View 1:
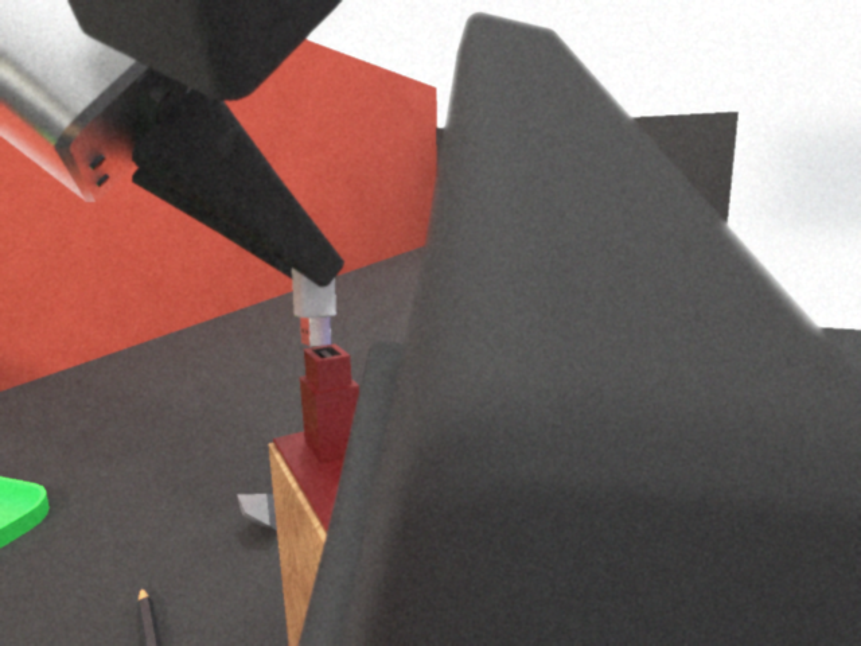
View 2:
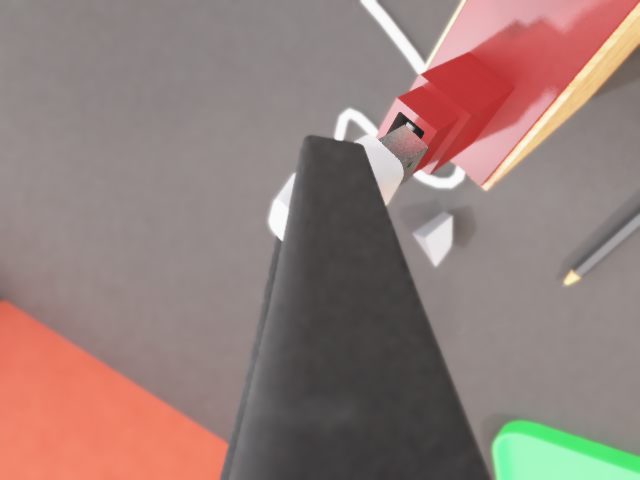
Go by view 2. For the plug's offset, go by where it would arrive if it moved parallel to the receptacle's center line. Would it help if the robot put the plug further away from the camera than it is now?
Yes

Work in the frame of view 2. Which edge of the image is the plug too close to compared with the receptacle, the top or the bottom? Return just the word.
bottom

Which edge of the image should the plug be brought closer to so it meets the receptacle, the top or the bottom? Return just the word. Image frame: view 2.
top

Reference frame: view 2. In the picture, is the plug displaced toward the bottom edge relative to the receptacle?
Yes

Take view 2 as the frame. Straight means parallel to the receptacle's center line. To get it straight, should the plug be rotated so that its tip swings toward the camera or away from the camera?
Away from the camera

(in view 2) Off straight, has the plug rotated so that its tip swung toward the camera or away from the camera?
Toward the camera

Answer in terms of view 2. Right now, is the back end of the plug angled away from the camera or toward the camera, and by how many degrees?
Away from the camera, 9 degrees
